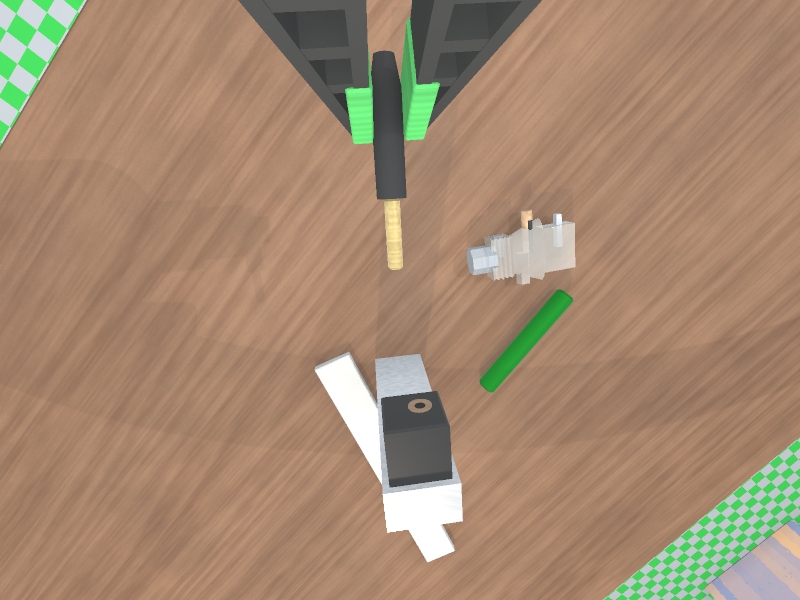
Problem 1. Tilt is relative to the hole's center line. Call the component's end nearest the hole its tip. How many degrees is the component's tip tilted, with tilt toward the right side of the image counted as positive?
-1.8°

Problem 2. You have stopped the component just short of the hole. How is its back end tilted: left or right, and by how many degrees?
Right, 1.8°

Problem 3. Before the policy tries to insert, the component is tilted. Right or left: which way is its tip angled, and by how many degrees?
Left, 1.8 degrees

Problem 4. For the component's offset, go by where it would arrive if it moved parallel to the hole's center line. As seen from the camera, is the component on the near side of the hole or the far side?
near

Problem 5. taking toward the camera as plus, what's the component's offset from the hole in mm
+29 mm

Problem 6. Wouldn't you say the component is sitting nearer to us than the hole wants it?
Yes

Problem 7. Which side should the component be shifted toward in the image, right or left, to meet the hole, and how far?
Right, 4 mm

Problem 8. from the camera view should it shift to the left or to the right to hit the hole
to the right
